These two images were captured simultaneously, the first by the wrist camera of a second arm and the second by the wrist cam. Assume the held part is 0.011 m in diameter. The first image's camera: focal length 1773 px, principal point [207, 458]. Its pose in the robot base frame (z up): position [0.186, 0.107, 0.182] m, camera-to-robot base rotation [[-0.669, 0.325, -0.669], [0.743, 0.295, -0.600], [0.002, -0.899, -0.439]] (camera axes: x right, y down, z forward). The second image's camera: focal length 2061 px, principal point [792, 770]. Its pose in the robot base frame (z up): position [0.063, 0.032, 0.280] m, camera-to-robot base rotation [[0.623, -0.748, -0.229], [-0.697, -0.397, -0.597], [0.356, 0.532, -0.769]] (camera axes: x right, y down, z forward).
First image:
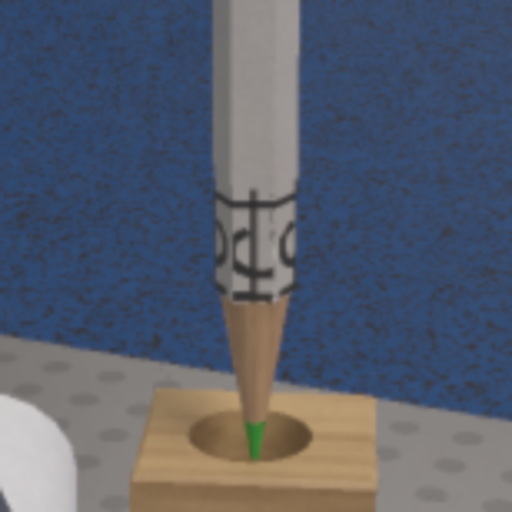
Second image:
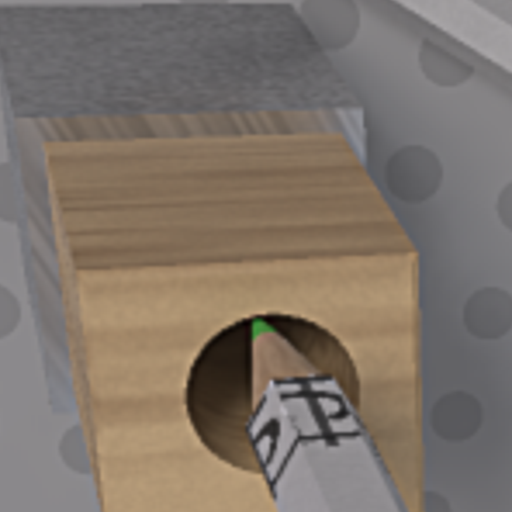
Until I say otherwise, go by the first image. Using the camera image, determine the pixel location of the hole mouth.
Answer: [250, 434]
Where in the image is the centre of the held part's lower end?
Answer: [254, 458]
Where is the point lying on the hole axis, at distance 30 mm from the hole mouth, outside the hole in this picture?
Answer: [253, 237]
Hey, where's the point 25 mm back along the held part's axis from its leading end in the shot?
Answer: [254, 291]
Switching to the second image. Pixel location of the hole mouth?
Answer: [274, 395]
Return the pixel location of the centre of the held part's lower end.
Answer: [258, 324]
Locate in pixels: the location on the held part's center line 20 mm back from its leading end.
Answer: [294, 401]
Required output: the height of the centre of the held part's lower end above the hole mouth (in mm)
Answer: 0.2
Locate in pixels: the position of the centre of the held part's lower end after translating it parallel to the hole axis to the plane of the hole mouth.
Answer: [258, 323]
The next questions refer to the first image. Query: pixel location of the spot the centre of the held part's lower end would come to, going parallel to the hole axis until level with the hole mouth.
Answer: [254, 459]
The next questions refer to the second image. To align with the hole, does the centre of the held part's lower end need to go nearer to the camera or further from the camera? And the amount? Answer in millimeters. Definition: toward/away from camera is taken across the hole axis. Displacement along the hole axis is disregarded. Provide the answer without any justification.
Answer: 8.1 mm further
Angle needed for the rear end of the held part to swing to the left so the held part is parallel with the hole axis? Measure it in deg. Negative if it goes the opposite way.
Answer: 0
